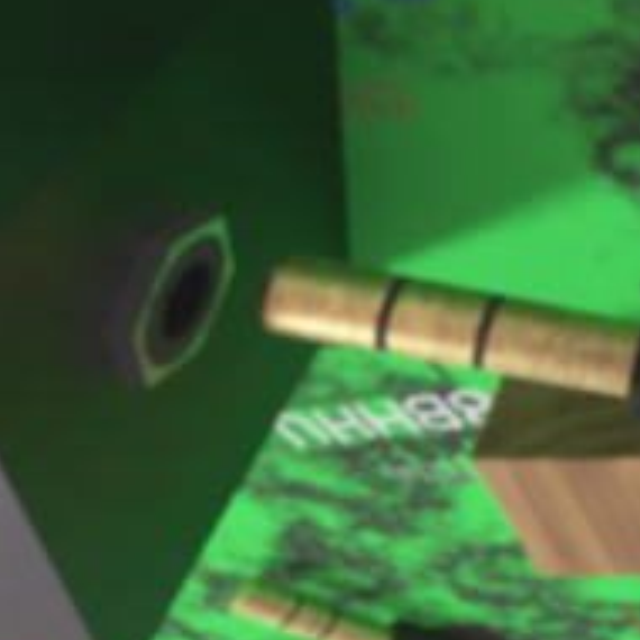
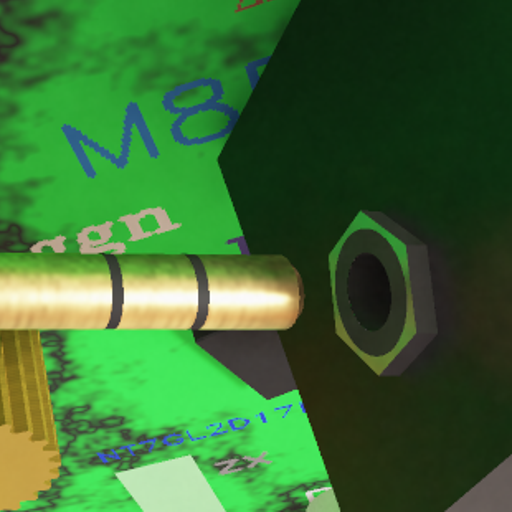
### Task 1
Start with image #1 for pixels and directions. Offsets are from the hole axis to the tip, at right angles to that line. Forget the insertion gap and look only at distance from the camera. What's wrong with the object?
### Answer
Too close to the camera.
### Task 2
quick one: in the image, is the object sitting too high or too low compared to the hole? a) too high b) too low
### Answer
a
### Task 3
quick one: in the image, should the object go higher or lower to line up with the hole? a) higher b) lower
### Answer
b
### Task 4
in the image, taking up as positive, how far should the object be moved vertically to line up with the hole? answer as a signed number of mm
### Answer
-2.0 mm
